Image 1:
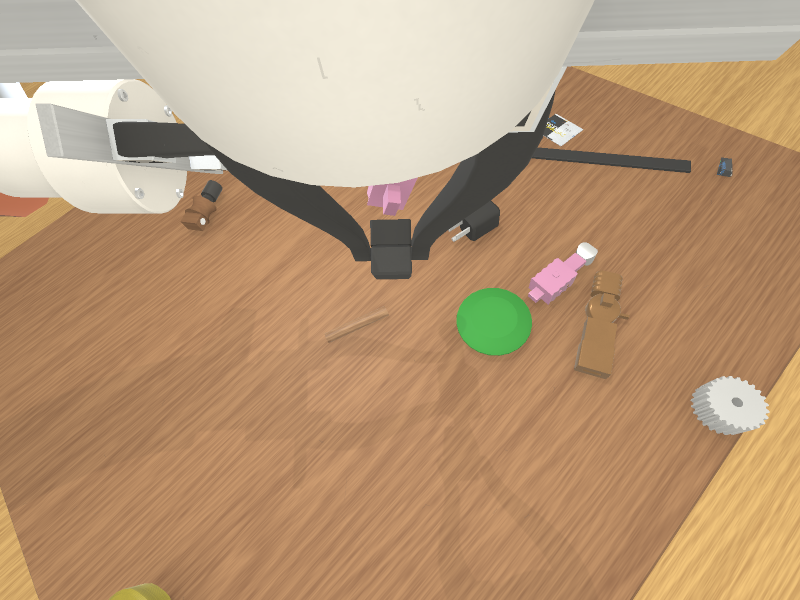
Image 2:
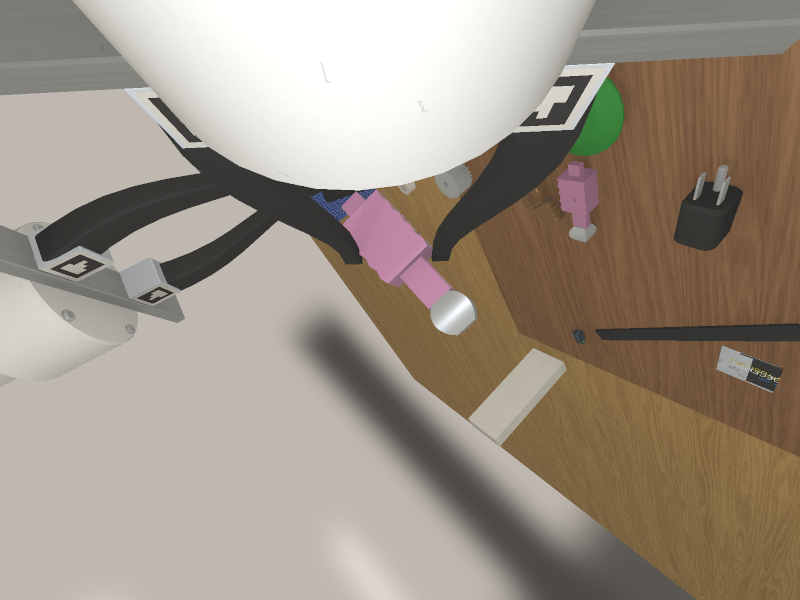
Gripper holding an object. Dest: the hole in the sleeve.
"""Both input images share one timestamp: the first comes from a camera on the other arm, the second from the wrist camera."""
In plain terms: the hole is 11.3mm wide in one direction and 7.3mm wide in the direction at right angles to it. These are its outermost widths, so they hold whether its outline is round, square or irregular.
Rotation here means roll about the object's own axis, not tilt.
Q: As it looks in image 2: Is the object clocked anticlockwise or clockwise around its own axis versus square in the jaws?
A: anticlockwise

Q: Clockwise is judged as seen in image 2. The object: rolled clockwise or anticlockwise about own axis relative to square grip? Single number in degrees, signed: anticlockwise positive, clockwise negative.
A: 18
